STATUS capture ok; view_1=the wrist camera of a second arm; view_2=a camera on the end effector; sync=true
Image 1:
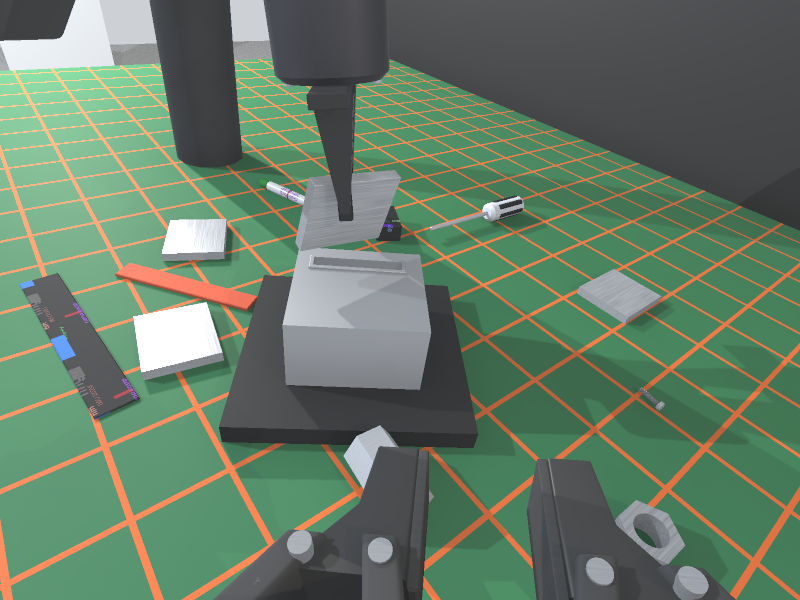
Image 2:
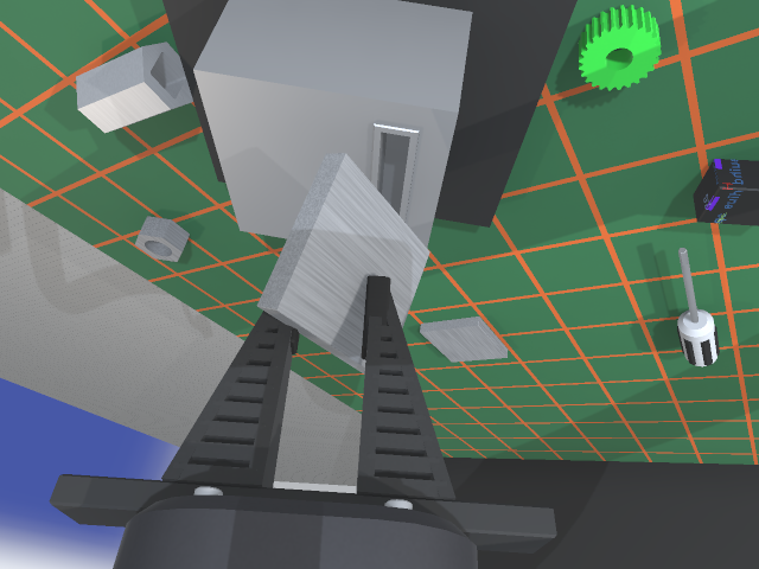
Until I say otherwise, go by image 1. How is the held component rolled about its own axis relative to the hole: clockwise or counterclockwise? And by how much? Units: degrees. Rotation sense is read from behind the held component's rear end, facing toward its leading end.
Counterclockwise, 31°
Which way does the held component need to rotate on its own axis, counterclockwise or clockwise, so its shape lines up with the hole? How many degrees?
Clockwise, 31°
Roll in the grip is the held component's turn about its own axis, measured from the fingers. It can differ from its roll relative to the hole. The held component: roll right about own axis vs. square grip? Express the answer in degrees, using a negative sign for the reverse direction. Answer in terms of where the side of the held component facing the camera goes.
34
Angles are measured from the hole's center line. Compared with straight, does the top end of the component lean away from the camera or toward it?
toward
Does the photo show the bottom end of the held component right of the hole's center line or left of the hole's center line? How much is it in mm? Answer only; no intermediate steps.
Left, 12.1 mm
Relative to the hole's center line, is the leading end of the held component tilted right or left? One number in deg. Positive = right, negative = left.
-11
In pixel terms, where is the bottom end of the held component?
[338, 240]
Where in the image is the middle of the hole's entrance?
[358, 263]
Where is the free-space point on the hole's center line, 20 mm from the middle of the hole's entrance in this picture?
[360, 234]
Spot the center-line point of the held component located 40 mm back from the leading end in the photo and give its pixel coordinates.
[355, 183]
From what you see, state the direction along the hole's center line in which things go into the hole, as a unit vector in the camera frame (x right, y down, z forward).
[-0.11, 0.78, 0.62]
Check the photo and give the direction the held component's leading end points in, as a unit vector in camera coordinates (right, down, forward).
[-0.31, 0.64, 0.71]
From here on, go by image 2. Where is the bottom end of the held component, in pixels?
[383, 207]
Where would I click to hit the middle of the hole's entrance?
[389, 194]
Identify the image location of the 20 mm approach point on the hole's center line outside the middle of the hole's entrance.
[378, 244]
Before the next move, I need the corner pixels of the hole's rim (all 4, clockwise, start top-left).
[380, 132], [410, 136], [395, 242], [373, 238]
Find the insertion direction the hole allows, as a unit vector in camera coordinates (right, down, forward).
[0.17, -0.85, 0.49]
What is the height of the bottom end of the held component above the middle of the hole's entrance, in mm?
15.2 mm
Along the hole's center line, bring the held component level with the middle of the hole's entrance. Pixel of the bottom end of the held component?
[392, 168]
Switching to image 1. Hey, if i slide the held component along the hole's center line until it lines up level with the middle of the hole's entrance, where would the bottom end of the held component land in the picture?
[337, 262]
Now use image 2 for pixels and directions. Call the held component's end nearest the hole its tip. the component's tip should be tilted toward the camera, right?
no
